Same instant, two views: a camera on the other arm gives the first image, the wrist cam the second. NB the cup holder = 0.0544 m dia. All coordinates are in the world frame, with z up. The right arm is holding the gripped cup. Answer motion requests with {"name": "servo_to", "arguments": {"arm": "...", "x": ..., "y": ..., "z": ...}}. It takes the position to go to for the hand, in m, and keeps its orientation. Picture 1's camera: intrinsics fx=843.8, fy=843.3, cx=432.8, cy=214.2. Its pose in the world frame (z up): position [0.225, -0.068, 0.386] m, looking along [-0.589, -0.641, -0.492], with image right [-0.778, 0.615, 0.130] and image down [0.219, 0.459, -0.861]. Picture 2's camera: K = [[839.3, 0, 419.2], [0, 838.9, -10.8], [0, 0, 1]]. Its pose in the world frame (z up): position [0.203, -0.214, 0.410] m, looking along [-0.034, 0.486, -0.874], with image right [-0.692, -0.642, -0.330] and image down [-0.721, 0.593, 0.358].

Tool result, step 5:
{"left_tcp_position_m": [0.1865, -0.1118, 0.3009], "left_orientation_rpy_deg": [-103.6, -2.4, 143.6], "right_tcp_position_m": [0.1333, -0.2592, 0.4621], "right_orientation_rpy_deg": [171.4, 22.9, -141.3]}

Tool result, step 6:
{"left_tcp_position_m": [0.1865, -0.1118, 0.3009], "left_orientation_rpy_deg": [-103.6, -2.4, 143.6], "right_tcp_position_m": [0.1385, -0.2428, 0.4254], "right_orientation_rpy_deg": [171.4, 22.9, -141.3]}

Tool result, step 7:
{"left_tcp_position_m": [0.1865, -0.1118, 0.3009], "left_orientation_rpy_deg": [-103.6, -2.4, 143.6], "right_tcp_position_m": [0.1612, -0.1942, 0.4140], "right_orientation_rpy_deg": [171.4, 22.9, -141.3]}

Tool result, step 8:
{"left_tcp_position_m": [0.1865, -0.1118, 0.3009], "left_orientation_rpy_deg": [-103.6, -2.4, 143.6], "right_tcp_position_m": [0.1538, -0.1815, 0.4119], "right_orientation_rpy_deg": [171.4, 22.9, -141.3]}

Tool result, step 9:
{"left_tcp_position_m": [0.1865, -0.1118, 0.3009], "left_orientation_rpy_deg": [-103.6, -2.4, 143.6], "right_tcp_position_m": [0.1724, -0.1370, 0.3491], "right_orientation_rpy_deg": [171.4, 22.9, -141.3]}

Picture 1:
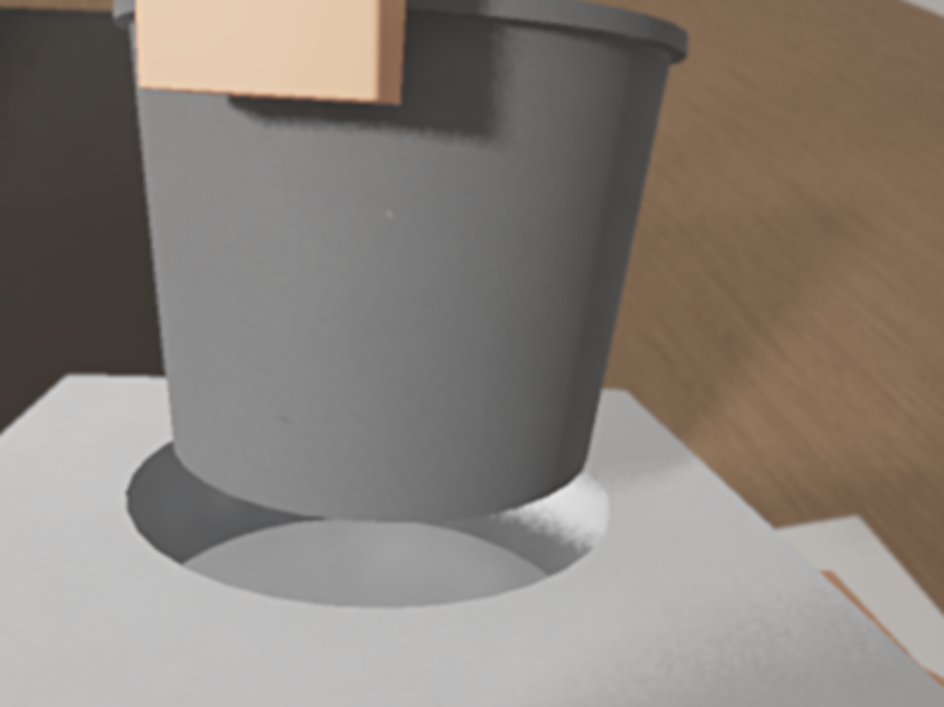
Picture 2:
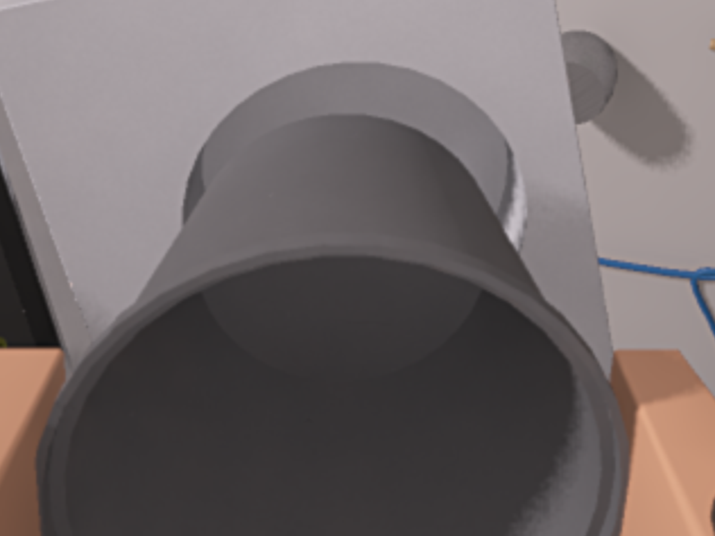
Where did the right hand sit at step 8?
[0.1538, -0.1815, 0.4119]
